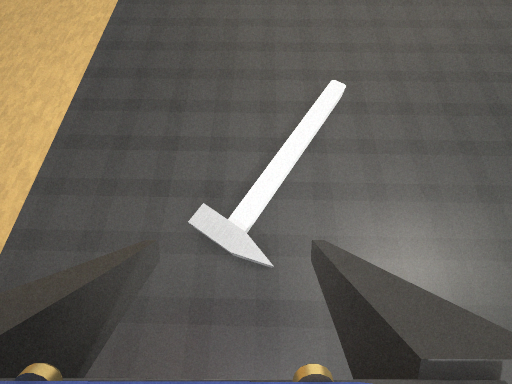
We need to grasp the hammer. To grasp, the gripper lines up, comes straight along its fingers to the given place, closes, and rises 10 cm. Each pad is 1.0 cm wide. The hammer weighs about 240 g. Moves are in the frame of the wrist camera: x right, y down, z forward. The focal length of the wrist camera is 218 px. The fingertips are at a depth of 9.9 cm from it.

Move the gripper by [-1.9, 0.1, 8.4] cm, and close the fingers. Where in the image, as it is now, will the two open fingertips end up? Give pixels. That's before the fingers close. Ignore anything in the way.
[181, 224] and [263, 224]

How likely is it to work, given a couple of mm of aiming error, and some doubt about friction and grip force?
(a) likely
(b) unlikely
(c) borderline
b

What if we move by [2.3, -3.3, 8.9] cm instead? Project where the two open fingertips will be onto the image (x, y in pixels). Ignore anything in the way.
[231, 183] and [311, 183]

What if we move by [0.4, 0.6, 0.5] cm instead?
[171, 259] and [316, 259]
